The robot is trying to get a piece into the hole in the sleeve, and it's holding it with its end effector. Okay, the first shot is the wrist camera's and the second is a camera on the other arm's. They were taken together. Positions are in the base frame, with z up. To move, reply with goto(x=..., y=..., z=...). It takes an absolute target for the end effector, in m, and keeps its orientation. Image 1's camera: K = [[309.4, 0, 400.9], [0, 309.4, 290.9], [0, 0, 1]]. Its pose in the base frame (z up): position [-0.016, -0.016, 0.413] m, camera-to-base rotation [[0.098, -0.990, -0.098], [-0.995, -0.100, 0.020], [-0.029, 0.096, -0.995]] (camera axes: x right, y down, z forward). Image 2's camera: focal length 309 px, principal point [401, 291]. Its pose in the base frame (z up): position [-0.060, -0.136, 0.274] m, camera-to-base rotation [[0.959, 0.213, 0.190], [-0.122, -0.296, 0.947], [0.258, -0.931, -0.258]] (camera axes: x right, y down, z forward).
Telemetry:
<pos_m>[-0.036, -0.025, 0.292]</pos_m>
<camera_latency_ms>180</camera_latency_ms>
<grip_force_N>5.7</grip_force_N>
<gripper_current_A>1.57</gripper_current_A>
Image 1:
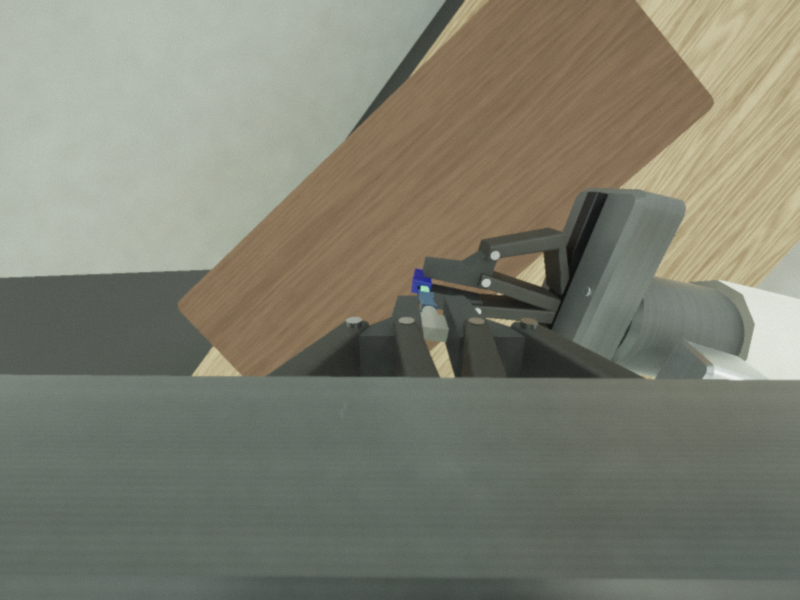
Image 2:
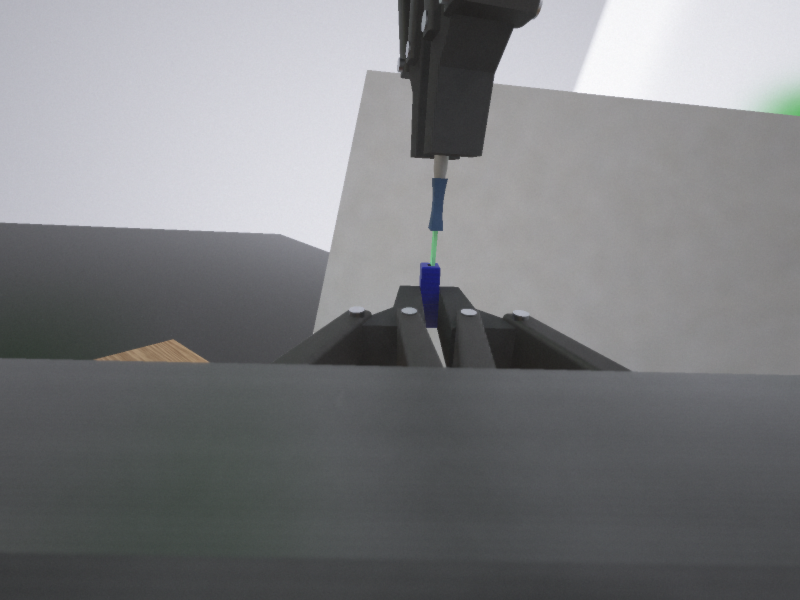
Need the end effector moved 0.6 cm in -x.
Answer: goto(x=-0.042, y=-0.025, z=0.292)
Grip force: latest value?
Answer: 5.7 N
